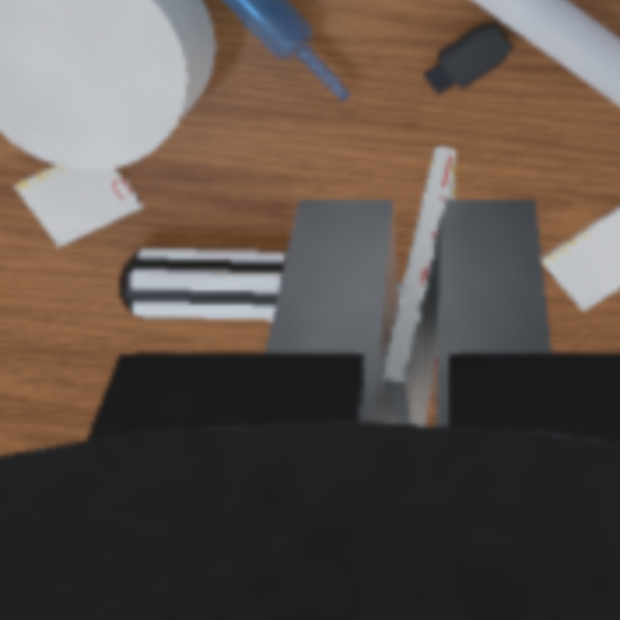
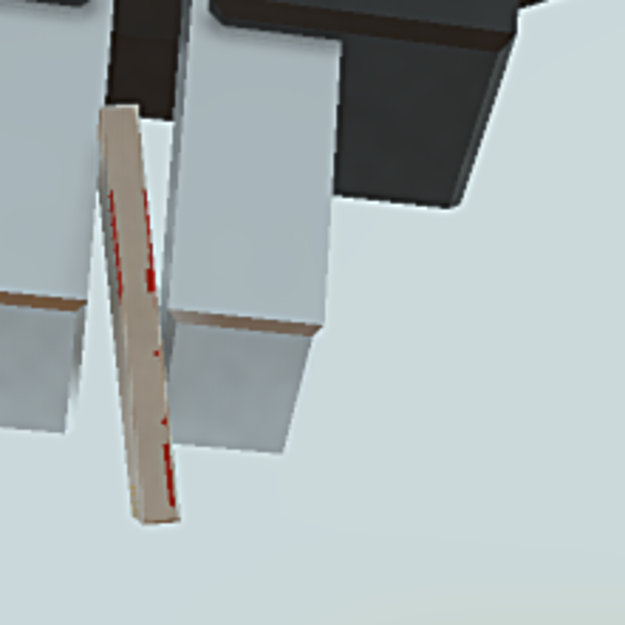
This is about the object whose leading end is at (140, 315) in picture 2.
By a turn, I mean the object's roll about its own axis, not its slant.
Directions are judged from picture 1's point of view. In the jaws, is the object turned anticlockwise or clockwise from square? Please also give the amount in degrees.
11 degrees clockwise
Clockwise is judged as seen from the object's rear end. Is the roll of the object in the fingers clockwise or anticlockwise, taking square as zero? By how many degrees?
11 degrees clockwise
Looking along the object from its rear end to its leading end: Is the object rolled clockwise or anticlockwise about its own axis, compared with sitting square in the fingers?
Clockwise
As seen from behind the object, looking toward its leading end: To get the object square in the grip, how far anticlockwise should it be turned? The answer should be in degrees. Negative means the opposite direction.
11
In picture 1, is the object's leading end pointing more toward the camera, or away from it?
Away
